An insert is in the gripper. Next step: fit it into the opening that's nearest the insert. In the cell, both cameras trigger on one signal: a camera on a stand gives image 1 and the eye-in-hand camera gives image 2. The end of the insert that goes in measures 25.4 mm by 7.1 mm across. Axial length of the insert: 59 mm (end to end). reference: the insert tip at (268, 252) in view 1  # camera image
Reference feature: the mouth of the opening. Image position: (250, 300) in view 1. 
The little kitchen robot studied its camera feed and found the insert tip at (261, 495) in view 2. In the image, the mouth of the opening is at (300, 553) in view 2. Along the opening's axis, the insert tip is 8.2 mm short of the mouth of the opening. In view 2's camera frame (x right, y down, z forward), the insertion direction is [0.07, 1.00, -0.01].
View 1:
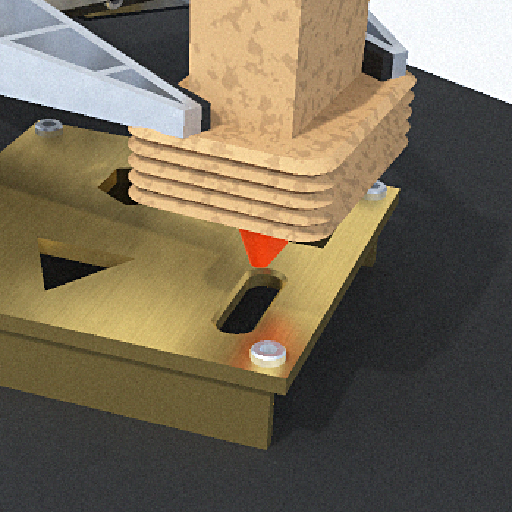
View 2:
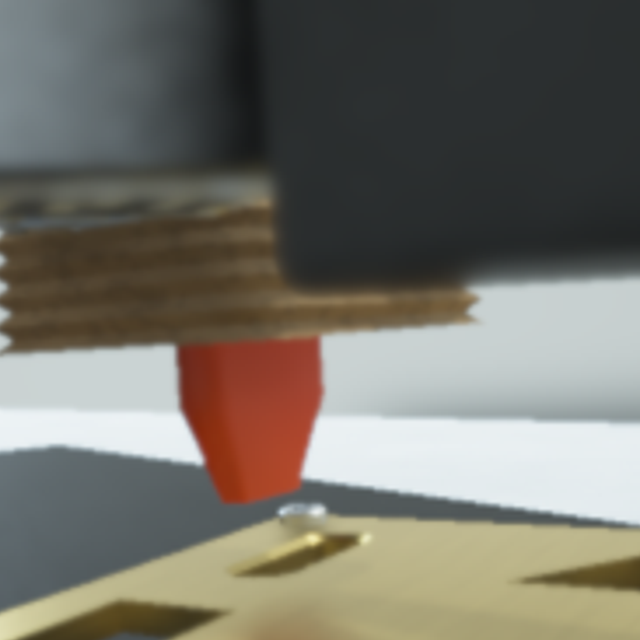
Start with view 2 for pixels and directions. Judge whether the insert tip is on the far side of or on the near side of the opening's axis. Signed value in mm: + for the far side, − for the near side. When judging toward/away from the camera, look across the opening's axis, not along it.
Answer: -4.3

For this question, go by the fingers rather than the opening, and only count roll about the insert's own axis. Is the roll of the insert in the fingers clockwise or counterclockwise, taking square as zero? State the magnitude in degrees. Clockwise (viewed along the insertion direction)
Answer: counterclockwise, 28°

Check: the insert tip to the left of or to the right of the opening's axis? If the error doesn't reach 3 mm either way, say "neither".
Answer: left

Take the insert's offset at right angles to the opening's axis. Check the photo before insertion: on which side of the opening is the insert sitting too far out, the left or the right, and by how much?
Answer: The left, 4.3 mm

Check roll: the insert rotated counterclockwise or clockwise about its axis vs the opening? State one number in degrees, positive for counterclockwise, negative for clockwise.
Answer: -4

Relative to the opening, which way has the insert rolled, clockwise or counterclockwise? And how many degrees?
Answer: clockwise, 4°
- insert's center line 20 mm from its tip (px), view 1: (274, 160)
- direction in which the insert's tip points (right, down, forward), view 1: [-0.04, 0.76, 0.65]
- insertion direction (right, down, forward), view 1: [-0.04, 0.76, 0.65]
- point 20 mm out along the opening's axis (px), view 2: (290, 394)
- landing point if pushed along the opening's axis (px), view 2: (266, 562)
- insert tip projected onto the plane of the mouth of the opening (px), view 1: (266, 288)
